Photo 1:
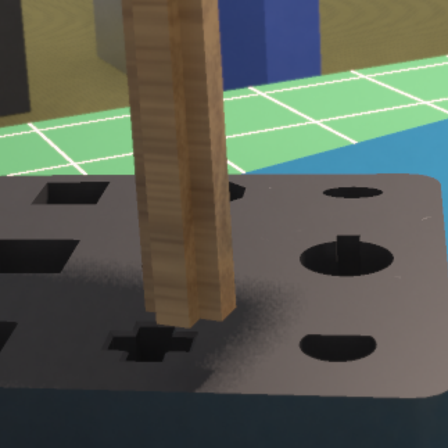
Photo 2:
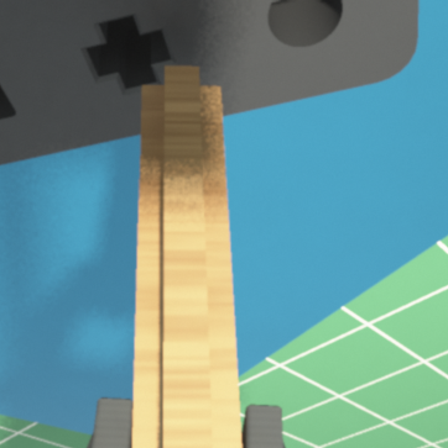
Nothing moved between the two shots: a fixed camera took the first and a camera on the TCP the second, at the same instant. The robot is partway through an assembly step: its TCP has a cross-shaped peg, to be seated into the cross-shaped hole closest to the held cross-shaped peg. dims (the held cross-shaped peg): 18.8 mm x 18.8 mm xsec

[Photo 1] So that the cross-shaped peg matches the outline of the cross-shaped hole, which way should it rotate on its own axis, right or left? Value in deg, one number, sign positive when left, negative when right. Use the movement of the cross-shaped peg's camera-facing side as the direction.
-16

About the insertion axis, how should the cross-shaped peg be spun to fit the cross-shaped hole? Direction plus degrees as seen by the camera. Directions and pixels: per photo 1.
CCW 16°

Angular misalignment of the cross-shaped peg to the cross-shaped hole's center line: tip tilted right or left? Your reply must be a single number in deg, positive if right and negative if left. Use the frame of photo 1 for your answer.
0

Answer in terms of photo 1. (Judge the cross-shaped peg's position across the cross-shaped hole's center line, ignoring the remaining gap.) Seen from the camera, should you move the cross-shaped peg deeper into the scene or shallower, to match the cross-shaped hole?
Deeper

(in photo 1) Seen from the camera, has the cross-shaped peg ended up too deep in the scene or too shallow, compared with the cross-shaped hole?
Too shallow

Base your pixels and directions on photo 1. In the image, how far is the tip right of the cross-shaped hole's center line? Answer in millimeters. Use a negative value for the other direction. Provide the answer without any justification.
9.8

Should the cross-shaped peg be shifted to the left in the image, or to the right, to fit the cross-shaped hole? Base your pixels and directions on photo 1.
It should be shifted to the left.

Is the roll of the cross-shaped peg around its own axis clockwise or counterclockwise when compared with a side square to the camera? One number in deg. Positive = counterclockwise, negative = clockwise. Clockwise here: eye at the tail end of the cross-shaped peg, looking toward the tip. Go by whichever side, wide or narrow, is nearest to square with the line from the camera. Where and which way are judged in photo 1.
-26
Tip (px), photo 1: x=190, y=309
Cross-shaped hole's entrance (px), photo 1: x=150, y=340
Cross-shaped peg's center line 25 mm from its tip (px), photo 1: x=183, y=204
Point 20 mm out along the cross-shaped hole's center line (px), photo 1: x=144, y=261
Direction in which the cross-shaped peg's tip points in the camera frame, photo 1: [0.07, 0.97, 0.24]
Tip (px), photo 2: x=181, y=99
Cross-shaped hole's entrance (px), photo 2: x=129, y=56
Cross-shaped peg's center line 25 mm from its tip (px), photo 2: x=182, y=173
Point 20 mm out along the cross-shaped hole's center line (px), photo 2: x=127, y=112
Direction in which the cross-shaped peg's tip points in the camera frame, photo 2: [-0.02, -0.86, 0.51]
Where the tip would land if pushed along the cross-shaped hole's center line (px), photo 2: x=180, y=68
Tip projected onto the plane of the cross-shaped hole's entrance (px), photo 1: x=193, y=354

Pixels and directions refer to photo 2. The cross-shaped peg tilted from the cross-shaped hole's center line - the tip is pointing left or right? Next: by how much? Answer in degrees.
1° right
